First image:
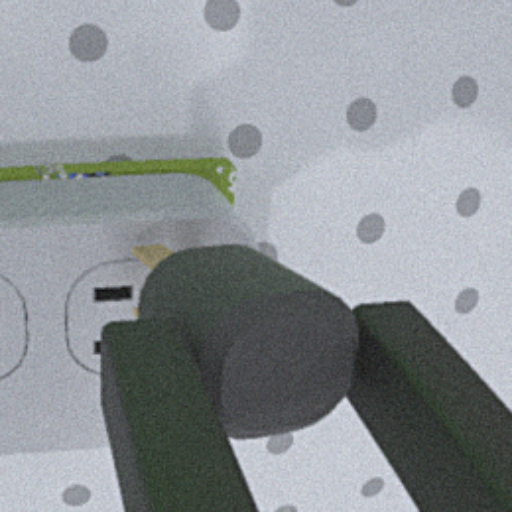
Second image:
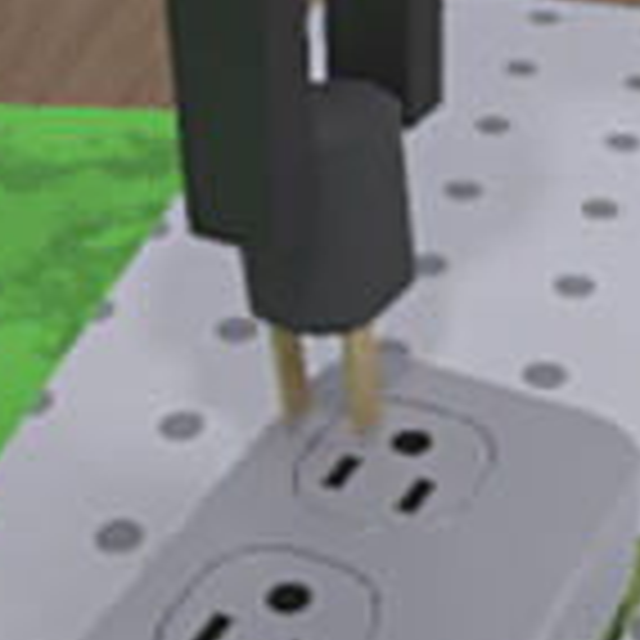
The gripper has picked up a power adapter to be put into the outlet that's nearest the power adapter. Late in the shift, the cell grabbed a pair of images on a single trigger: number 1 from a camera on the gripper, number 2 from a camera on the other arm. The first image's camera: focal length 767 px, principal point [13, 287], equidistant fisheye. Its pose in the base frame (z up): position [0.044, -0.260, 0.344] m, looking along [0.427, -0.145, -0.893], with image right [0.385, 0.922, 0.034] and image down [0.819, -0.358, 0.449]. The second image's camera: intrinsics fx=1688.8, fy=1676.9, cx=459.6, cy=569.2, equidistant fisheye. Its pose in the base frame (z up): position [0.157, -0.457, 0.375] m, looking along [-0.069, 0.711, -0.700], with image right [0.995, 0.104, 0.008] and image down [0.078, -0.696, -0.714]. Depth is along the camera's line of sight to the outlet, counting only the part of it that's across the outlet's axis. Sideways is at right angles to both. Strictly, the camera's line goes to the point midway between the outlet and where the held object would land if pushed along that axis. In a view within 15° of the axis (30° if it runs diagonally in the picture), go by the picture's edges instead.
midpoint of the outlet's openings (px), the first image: [137, 319]
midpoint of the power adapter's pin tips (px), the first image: [170, 276]
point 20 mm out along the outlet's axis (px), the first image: [155, 370]
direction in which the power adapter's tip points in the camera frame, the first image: [-0.16, -0.29, 0.95]
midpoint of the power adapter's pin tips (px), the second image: [348, 406]
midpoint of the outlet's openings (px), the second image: [394, 464]
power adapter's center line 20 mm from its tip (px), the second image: [333, 292]
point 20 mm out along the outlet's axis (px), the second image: [391, 361]
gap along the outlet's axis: 3.0 mm
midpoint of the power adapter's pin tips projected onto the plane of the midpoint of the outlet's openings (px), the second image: [349, 421]
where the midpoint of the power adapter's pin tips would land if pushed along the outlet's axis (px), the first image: [167, 269]

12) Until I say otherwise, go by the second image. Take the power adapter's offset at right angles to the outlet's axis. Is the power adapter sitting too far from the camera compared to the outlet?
Yes

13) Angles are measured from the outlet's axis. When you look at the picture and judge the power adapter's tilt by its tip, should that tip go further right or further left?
The tip should go further left.

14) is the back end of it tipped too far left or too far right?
left

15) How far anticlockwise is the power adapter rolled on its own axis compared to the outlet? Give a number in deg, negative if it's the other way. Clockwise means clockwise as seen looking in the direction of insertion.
0

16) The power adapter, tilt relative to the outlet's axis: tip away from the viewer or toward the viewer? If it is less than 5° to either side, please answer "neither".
toward

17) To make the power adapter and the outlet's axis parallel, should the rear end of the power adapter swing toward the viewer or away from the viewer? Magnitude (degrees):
11° toward
